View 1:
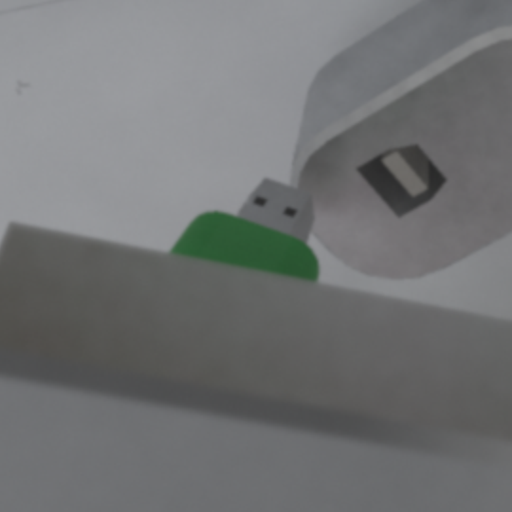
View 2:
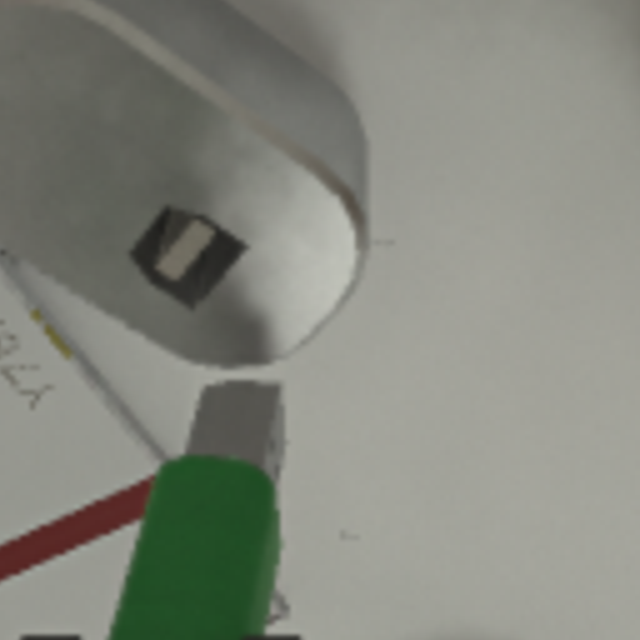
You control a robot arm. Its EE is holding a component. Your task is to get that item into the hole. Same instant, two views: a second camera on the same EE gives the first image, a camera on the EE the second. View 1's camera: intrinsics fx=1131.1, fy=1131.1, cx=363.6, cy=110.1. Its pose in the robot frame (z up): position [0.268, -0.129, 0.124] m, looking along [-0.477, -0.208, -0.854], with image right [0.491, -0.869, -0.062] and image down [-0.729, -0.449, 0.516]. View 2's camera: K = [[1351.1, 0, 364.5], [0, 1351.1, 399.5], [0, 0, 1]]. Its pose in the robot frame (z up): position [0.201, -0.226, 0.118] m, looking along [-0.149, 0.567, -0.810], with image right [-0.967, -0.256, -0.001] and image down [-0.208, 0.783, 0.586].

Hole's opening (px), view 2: (184, 255)
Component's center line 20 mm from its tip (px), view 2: (202, 585)
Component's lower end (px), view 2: (245, 409)

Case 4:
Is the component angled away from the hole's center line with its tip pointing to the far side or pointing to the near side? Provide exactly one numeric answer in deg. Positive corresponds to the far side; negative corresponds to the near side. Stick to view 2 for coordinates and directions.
-11

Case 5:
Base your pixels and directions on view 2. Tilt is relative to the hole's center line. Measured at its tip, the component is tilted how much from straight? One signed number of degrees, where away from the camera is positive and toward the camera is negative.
-11°
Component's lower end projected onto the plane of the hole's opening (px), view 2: (249, 376)
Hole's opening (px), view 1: (404, 178)
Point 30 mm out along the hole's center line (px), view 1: (394, 356)
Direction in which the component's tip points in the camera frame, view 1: [0.20, -0.37, 0.91]
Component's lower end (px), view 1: (281, 210)

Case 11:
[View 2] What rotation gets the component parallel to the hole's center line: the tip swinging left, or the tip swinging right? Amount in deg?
Left, 4 degrees

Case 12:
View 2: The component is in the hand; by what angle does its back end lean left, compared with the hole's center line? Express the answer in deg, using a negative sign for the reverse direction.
+4
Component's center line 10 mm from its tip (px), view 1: (256, 253)
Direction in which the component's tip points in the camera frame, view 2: [0.11, -0.71, 0.69]
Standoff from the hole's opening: 5.2 mm

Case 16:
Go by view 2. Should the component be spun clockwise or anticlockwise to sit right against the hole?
clockwise
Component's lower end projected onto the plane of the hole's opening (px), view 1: (286, 185)
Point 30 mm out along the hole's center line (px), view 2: (138, 465)

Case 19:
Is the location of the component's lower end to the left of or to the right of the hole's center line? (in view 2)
Right

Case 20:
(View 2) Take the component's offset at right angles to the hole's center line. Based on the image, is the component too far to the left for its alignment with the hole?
No

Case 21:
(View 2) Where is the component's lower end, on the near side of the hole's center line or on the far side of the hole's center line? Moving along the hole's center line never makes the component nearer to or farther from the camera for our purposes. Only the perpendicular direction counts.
Far side

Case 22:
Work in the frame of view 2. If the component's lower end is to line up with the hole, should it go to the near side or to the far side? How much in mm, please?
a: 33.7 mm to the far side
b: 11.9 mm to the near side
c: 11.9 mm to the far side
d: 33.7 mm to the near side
b
